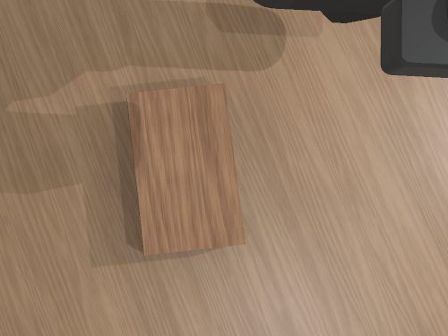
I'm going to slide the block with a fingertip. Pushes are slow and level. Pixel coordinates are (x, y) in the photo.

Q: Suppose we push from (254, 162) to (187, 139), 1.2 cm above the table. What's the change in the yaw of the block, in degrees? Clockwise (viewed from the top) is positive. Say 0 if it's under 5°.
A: -30
